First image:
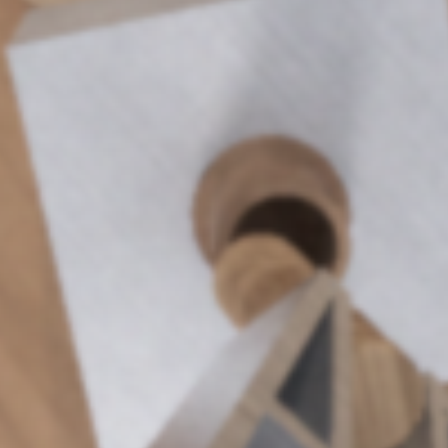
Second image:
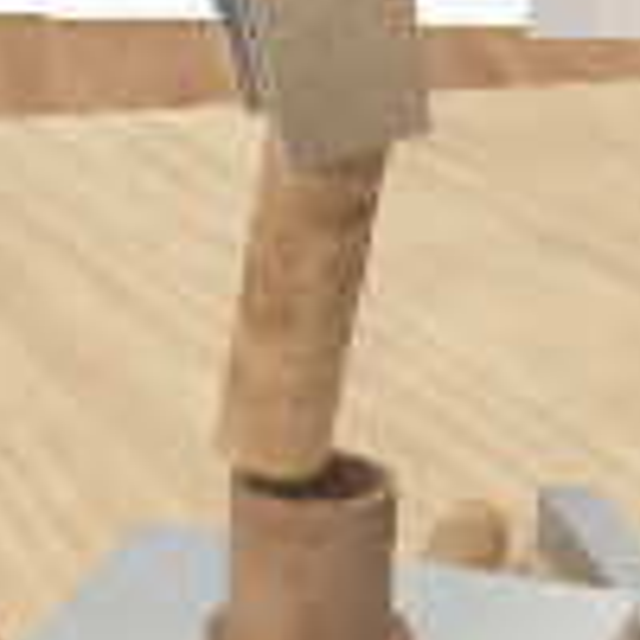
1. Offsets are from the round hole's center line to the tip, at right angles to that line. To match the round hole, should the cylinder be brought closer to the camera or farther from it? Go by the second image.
Farther
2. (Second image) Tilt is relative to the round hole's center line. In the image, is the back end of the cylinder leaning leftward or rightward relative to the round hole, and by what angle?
Rightward, 8°
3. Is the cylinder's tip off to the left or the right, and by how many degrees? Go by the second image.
The left, 8°
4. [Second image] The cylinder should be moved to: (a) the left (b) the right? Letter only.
b
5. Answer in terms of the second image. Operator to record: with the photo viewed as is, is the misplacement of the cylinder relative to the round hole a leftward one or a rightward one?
Leftward
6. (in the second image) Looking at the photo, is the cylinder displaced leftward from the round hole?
Yes
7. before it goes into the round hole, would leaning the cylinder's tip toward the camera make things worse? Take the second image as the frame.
no
